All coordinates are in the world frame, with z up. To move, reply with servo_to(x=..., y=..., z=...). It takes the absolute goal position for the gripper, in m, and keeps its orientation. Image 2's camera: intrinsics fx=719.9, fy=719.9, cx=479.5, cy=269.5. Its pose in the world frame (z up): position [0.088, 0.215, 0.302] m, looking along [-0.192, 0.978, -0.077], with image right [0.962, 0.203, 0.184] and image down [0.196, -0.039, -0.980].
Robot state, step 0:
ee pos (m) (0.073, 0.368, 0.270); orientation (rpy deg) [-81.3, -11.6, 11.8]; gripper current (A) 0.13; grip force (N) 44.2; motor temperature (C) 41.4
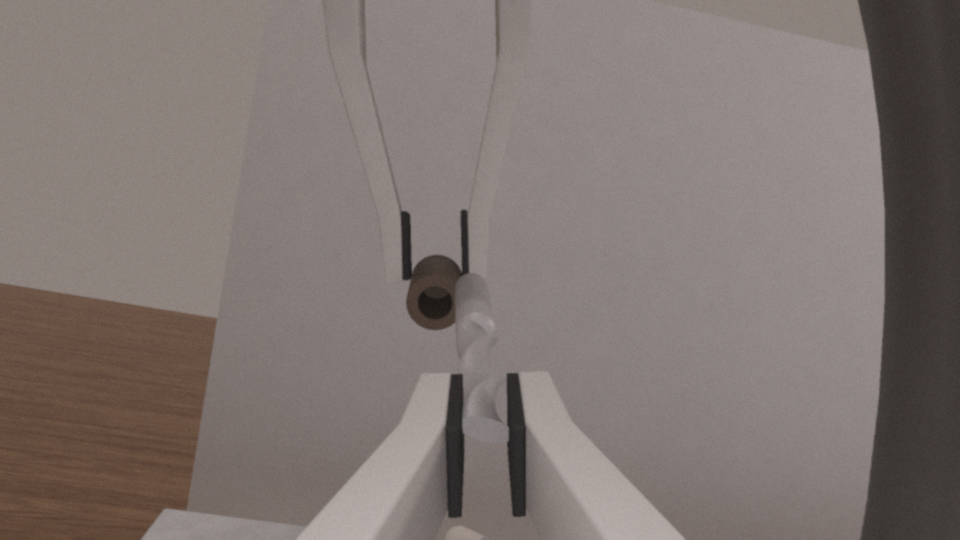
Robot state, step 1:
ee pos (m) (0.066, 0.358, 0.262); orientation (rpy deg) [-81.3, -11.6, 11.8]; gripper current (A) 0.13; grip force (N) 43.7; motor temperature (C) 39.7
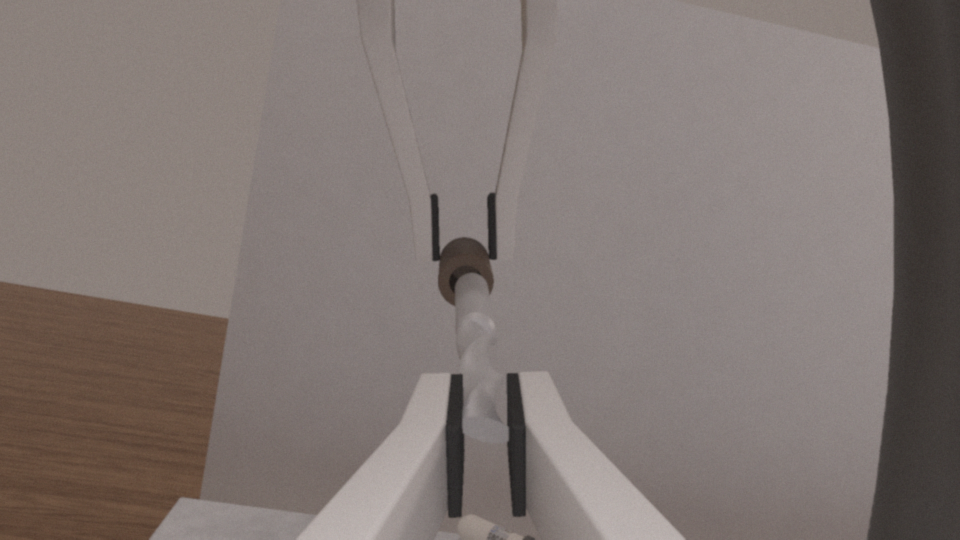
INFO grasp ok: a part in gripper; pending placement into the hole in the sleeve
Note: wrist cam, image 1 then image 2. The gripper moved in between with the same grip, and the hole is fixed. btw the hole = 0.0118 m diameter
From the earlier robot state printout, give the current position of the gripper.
(0.066, 0.358, 0.262)
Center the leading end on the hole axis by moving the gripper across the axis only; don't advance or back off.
servo_to(x=0.064, y=0.358, z=0.262)
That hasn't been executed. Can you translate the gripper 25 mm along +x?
servo_to(x=0.091, y=0.358, z=0.262)
